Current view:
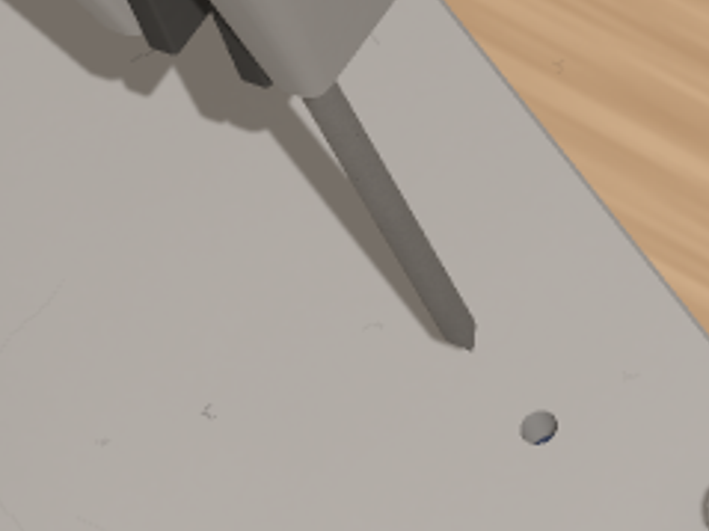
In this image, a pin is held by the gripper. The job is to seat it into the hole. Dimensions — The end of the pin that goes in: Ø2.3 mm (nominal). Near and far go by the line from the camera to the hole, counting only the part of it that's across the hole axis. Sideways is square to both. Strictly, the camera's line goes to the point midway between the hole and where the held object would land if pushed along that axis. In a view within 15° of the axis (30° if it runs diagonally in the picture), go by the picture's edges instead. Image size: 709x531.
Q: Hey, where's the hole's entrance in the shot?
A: [538, 427]
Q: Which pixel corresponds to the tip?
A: [471, 349]
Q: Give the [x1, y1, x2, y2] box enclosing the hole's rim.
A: [520, 410, 557, 444]
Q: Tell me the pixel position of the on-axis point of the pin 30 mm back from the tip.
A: [355, 152]
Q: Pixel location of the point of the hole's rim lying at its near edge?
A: [545, 442]
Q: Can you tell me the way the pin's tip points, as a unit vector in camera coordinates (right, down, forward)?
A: [0.19, 0.38, 0.90]
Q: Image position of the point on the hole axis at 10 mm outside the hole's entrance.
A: [504, 354]
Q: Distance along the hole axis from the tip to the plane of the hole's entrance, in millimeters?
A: 8.2 mm
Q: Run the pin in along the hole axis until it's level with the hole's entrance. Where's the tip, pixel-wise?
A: [500, 409]
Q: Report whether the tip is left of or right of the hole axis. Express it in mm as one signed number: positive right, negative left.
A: -1.9
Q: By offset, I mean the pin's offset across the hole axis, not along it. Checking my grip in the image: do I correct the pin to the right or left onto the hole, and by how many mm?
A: Right, 1.9 mm
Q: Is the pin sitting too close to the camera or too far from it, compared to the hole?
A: Too far
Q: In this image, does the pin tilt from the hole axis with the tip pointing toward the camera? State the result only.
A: no
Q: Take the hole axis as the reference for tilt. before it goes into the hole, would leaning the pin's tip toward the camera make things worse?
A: no
